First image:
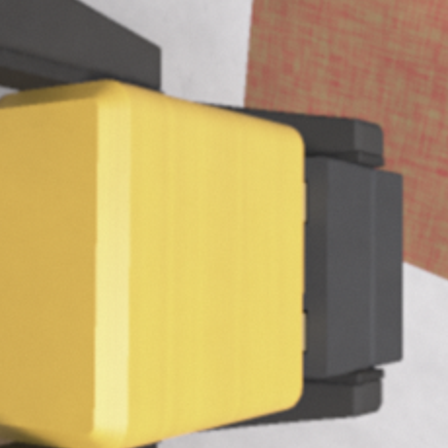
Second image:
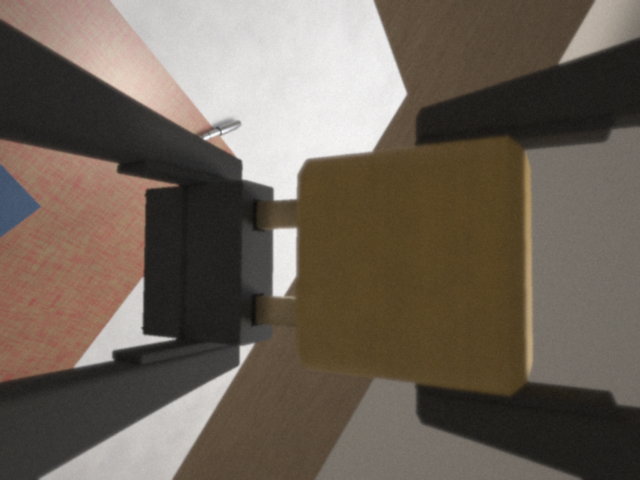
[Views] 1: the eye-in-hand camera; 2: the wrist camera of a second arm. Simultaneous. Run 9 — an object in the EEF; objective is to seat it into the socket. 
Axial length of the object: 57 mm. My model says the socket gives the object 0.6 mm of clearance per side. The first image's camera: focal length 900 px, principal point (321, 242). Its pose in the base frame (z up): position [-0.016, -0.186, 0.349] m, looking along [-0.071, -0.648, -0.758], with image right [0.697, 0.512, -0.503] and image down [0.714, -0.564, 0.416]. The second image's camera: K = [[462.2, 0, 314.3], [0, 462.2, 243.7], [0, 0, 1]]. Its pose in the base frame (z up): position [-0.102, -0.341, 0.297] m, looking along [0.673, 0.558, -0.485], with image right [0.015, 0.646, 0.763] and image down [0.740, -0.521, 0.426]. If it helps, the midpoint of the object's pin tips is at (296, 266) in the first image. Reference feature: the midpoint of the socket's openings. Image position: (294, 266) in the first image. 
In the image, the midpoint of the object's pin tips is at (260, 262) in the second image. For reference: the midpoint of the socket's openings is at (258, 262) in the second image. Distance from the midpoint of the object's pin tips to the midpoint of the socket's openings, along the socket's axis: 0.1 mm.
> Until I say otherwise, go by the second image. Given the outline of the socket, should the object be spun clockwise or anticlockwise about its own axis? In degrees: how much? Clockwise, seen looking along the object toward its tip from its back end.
0.0°
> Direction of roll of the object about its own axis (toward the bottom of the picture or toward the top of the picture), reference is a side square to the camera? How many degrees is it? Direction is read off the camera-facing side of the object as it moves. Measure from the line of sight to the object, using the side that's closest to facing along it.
0.0°
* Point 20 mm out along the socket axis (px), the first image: (225, 266)
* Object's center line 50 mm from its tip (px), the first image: (83, 265)
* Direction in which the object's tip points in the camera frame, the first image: [0.50, 0.03, 0.87]
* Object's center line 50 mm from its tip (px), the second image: (484, 264)
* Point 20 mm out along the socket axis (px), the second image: (335, 263)
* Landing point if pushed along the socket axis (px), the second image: (259, 262)
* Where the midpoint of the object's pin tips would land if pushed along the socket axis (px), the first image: (297, 266)
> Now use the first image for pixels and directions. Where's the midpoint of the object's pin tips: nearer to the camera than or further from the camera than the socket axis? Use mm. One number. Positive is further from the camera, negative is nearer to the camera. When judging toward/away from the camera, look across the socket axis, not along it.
-1
